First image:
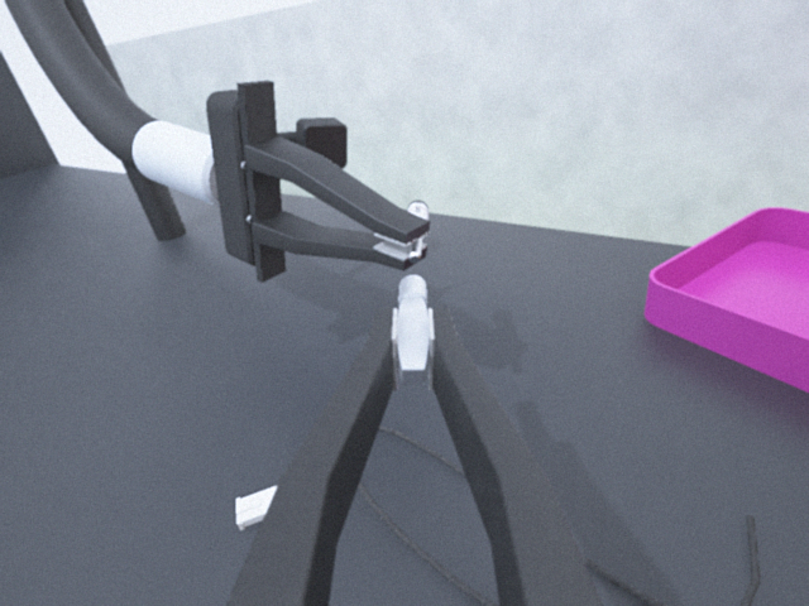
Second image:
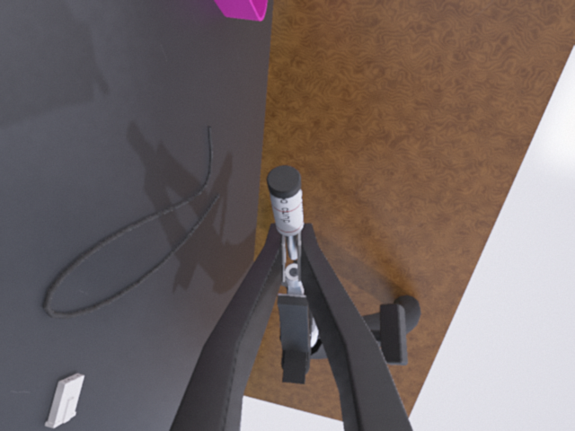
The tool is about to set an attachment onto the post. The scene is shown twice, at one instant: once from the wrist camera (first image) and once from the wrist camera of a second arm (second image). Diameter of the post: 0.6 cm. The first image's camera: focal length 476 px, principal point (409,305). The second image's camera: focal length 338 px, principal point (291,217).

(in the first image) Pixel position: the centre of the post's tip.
(414,258)
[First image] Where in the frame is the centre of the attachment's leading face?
(412,286)
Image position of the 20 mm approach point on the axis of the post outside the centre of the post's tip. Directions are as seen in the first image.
(413,276)
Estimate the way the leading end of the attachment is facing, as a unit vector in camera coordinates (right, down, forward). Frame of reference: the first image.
[0.00, -0.50, 0.87]
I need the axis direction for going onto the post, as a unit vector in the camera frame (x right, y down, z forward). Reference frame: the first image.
[0.04, -0.49, 0.87]
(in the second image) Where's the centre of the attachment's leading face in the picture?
(293,272)
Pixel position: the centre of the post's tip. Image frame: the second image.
(293,255)
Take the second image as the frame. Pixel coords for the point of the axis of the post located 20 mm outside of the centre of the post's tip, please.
(295,268)
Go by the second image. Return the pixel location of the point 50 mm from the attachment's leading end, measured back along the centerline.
(296,292)
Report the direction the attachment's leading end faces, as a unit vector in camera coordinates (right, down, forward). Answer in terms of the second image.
[-0.05, -0.46, -0.89]
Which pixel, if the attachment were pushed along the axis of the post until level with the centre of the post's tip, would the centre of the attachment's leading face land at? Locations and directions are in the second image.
(291,255)
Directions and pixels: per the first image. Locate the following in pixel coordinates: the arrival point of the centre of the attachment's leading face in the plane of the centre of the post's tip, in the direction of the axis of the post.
(414,261)
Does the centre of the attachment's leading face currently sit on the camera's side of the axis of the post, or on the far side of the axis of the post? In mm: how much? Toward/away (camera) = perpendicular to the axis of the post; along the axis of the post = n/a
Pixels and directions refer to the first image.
Far side, 1 mm
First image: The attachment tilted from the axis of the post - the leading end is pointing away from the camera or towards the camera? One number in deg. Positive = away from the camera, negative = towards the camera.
0
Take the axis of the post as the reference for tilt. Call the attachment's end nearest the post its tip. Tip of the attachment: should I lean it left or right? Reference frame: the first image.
Right.
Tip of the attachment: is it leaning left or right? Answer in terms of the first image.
Left.
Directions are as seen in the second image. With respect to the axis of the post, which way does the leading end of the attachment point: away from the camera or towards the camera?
Towards
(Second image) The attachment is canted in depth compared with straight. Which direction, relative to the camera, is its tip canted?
Toward the camera
